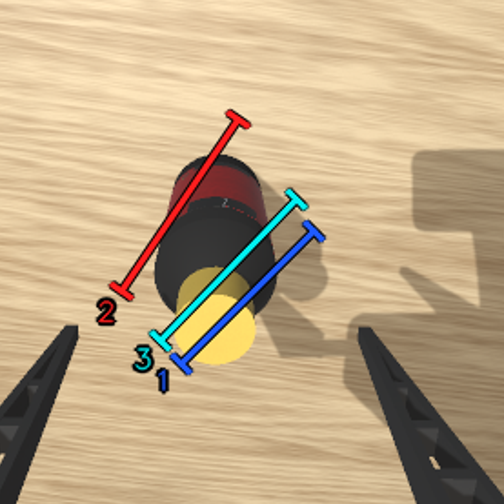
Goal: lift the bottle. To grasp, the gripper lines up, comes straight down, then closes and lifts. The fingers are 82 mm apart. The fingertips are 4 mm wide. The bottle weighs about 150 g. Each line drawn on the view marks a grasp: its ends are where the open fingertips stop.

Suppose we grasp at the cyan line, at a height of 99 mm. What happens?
It's held firmly, and lifts cleanly.
